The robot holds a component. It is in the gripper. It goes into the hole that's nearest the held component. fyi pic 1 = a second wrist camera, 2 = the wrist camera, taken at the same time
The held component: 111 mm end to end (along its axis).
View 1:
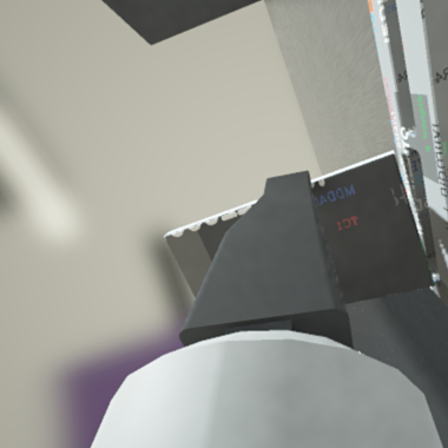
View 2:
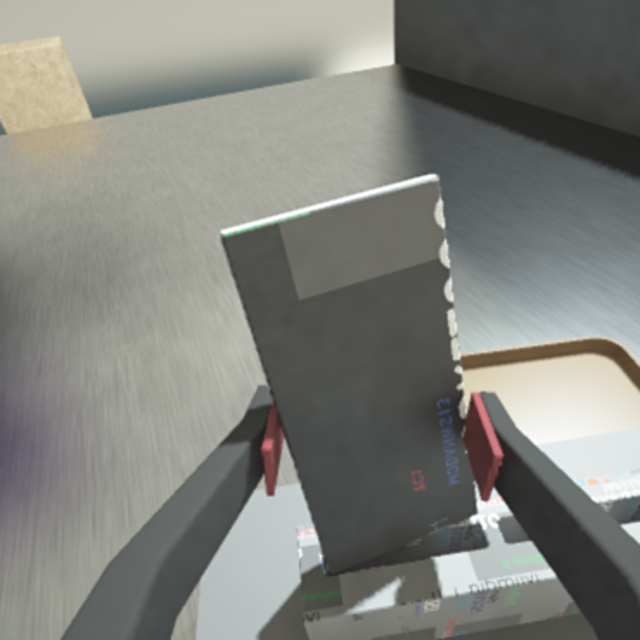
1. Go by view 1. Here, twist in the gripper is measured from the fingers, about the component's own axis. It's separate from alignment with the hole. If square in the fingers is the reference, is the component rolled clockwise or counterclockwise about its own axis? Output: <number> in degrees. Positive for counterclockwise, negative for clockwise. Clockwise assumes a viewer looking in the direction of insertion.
17.7
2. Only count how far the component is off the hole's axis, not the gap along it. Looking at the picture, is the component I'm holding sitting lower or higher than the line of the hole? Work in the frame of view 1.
higher
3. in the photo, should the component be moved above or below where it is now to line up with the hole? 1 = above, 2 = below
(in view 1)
2
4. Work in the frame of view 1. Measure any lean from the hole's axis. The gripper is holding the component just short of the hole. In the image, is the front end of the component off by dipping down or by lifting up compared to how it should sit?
down
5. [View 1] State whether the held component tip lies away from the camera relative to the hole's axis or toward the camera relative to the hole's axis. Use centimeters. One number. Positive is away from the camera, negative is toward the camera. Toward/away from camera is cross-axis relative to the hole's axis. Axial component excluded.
0.24
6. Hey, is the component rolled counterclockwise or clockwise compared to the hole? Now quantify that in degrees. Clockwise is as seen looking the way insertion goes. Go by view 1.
11.9 degrees counterclockwise
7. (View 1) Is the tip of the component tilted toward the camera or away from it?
toward
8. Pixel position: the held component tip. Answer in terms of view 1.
[415, 220]
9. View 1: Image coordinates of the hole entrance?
[424, 221]
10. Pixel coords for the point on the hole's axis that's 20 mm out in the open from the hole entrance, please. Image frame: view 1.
[373, 239]
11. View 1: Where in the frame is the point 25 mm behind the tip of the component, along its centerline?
[352, 237]
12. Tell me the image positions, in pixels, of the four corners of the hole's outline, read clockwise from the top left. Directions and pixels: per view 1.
[406, 146], [419, 152], [440, 287], [428, 274]
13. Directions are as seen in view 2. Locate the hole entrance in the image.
[404, 548]
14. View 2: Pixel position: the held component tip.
[402, 537]
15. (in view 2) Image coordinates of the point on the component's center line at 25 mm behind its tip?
[390, 480]
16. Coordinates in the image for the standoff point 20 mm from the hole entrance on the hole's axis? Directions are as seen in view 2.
[404, 516]
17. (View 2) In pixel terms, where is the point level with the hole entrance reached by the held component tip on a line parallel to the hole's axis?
[402, 540]
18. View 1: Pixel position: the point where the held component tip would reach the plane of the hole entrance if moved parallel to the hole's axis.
[420, 218]
